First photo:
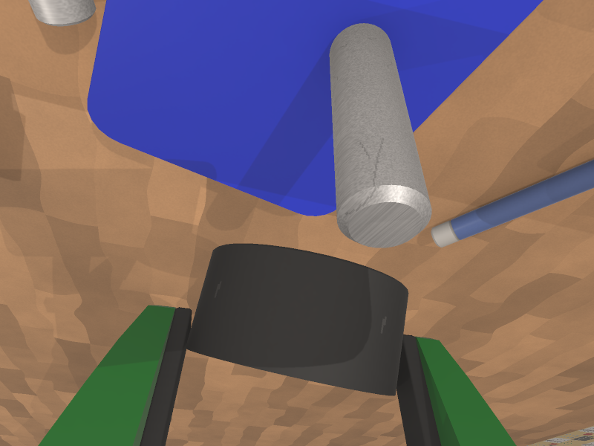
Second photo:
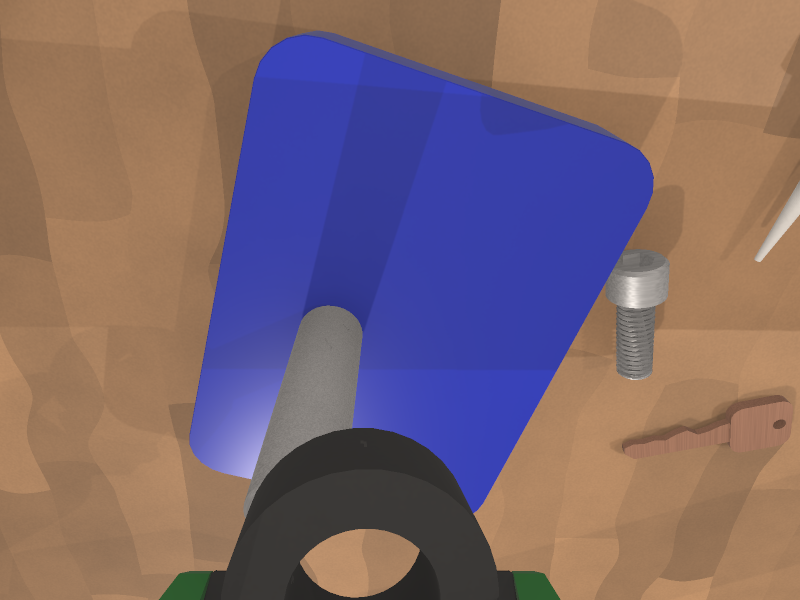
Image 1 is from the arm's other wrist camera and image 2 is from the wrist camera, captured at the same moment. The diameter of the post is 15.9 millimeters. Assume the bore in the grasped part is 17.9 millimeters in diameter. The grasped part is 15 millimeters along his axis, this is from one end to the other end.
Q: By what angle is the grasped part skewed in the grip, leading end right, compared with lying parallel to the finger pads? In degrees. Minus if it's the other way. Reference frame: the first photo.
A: 6

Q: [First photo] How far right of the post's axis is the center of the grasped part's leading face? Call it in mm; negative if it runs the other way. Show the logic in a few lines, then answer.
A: Leading end at [308, 274], post at [384, 226]
Gap along the axis ≈ 7.4 mm
Pushed straight on, it lands at [309, 238]
Its miss has a component of 76.2 px left
Scale that way ≈ 5.89 px/mm
Offset = 76.2 / 5.89 = 12.9 mm
=> -12.9

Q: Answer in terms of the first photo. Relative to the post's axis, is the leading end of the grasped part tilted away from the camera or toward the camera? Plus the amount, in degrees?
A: Toward, 20°

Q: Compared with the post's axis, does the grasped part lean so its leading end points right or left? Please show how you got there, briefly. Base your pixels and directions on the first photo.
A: Leading end at [308, 274]
10 mm back along its center line: [295, 336]
If it were straight, that would be at [308, 332]
The difference has a component of 15.0 px left
At about 6.55 px/mm, that's 15.0 / 6.55 = 2.3 mm
Its rear end leans asin(2.3 / 10) = 13° that way, so its leading end points right
=> Right

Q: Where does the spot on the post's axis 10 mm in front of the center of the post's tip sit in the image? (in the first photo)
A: [392, 277]

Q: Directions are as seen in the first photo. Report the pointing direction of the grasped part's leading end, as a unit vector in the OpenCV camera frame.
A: [0.21, -0.93, 0.30]

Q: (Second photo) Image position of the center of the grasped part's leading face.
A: [359, 537]

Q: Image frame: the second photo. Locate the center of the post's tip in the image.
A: [290, 523]

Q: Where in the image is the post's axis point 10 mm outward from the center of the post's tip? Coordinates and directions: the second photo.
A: [278, 581]

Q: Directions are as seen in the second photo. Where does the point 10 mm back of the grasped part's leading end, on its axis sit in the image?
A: [361, 578]

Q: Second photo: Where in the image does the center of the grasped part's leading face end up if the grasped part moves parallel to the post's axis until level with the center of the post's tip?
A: [362, 495]

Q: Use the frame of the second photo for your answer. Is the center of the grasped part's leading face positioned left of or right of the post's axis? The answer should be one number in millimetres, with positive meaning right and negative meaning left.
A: 10.4
